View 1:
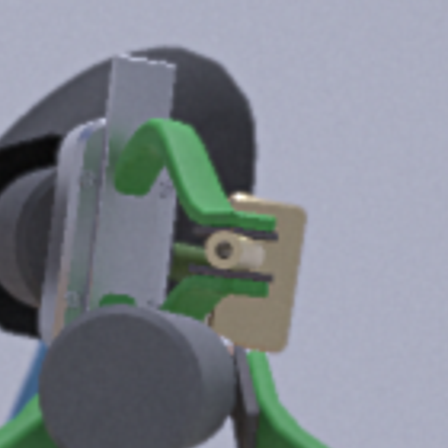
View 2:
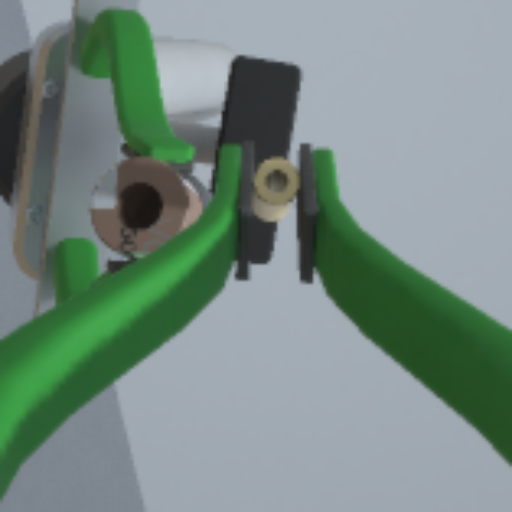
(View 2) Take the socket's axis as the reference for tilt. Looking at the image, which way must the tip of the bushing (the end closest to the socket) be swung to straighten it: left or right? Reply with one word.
right
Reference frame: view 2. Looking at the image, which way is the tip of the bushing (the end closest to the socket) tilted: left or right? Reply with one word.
left
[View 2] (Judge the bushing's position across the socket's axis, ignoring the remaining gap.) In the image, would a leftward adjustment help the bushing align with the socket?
Yes
